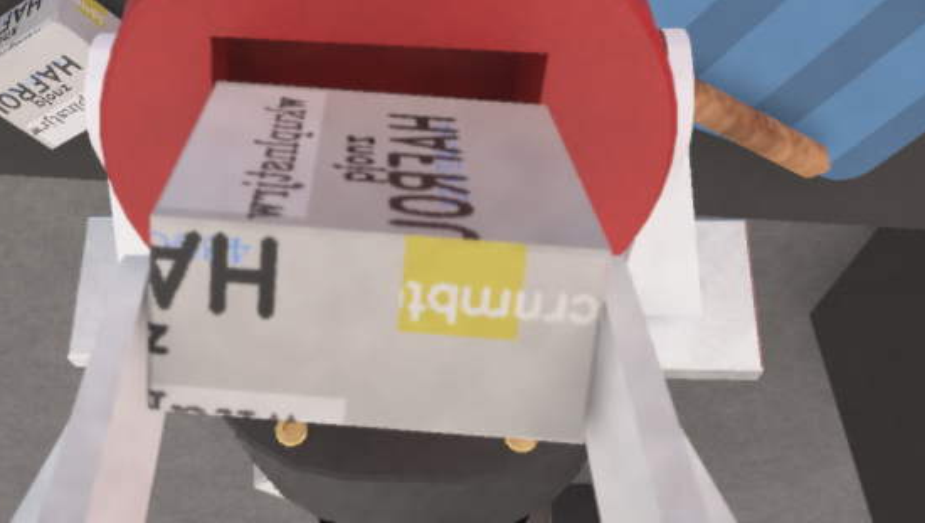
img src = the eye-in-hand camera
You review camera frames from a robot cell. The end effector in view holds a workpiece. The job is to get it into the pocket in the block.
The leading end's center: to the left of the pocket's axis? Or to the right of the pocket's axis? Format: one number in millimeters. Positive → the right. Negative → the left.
+0.1
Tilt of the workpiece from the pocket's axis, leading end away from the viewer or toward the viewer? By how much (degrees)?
19° away
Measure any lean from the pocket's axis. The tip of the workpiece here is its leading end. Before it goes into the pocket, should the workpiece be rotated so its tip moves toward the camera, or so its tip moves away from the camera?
It should be rotated so its tip moves toward the camera.
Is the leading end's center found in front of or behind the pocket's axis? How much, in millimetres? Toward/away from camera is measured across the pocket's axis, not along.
2.4 mm behind
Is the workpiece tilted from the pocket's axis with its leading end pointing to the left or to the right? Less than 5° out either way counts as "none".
none
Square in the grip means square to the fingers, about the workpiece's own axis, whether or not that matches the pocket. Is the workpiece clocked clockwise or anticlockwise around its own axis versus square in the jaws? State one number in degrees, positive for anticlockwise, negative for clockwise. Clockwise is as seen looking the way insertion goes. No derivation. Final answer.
-4
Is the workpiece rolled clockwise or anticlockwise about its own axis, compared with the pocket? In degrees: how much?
1° clockwise
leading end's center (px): (375, 166)
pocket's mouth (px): (374, 112)
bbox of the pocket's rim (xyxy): [210, 36, 548, 182]
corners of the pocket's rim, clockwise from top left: (210, 36), (548, 53), (526, 182), (213, 166)
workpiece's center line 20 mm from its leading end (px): (373, 249)
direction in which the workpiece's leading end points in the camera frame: [0.04, -0.29, 0.95]
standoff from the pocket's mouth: 5.3 mm
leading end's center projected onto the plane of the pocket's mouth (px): (375, 132)
